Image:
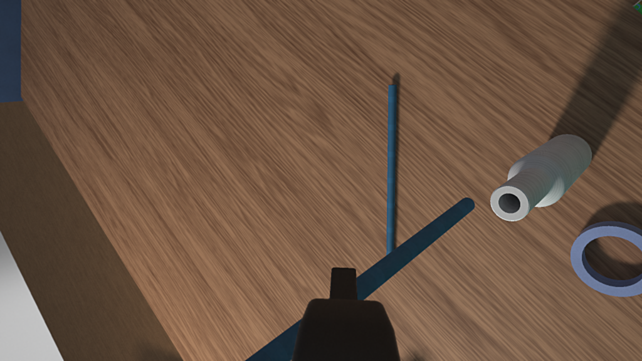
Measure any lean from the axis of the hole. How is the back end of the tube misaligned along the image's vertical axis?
Tilted down
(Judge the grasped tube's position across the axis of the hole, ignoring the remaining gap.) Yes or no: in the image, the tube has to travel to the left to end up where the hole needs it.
No
